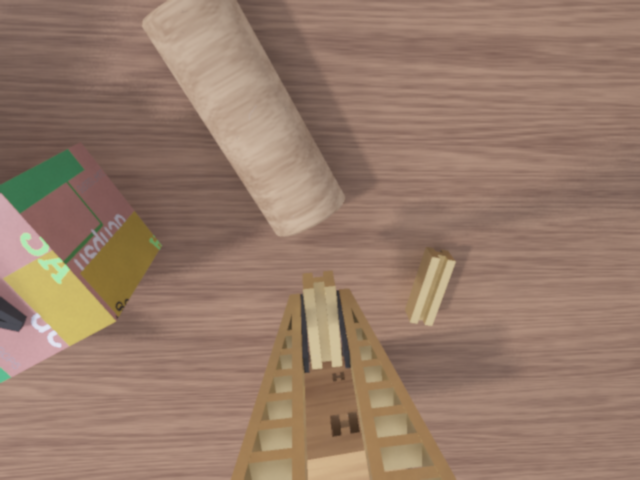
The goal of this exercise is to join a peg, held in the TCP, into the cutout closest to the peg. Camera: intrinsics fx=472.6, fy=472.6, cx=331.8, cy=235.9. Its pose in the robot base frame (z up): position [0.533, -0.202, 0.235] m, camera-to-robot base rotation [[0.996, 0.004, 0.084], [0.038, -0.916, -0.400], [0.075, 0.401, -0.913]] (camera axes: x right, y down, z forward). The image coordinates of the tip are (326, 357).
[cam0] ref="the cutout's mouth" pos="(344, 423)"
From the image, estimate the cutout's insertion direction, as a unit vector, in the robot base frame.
[0.18, -0.98, 0.00]

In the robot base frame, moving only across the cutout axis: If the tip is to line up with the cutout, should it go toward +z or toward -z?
+z

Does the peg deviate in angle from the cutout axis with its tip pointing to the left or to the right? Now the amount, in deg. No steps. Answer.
4° left

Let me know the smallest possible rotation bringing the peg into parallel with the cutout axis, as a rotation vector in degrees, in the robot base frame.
[-1, 0, 4]

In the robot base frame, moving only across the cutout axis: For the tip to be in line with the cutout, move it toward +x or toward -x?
+x

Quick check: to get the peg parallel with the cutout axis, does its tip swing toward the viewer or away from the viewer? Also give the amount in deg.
1° toward
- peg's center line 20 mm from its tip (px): (322, 316)
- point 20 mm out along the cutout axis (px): (338, 387)
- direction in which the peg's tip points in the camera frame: [0.08, 0.90, 0.42]
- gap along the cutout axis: 34.7 mm
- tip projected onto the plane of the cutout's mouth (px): (338, 422)
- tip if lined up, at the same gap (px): (332, 359)
